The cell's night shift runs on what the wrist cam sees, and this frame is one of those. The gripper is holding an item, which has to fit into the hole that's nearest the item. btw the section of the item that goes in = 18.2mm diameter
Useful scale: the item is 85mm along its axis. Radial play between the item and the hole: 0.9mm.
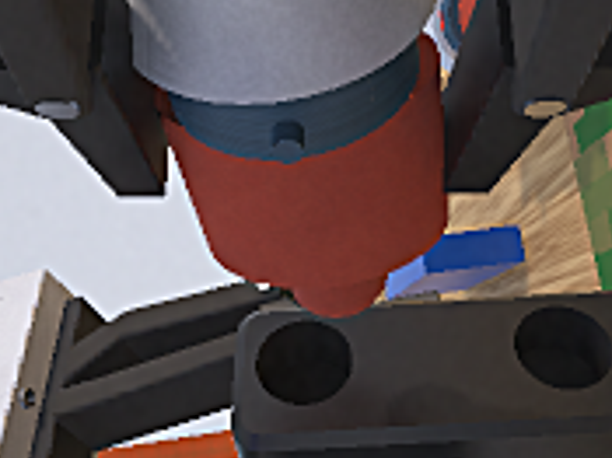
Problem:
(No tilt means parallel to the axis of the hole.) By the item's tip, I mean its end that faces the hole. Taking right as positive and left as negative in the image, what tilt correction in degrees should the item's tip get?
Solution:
-4.8°
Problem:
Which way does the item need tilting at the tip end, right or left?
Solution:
Left
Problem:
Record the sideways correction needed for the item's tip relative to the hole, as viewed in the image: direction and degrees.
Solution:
Left, 4.8°
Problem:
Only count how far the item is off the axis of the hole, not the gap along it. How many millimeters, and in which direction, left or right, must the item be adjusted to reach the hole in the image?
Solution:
8.5 mm, left
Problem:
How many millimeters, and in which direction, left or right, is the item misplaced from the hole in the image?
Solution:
8.5 mm, right
